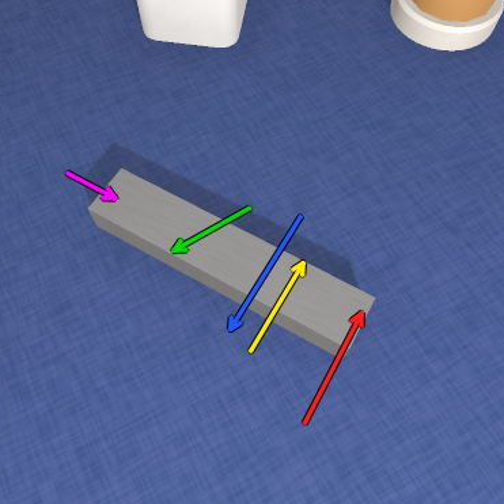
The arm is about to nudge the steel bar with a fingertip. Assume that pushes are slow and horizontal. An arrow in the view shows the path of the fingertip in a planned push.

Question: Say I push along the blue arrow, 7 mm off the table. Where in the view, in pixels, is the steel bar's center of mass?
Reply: (226, 259)

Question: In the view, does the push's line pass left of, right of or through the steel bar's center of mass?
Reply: Right of it

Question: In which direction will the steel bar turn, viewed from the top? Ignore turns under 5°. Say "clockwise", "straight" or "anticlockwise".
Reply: clockwise
